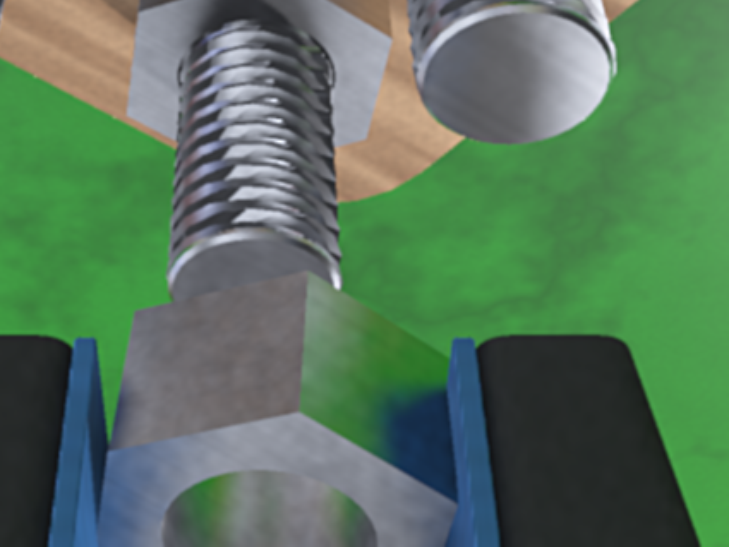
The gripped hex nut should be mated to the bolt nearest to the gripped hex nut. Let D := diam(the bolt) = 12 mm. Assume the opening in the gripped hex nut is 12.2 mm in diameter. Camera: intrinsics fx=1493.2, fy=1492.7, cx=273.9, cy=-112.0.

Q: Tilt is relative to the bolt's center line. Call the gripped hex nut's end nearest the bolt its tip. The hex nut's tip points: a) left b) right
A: b

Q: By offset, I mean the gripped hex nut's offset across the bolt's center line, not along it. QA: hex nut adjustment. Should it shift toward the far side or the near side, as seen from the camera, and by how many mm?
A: Far side, 1.0 mm

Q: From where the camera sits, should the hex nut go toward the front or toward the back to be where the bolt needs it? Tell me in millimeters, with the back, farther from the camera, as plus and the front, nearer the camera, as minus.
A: +1.0 mm

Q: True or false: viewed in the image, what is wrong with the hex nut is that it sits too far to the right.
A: True

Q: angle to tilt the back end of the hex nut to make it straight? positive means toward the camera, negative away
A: -6°

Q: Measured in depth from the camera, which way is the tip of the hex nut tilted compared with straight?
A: Away from the camera

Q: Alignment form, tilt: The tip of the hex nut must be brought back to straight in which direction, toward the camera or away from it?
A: The tip must be brought back 6° toward the camera.
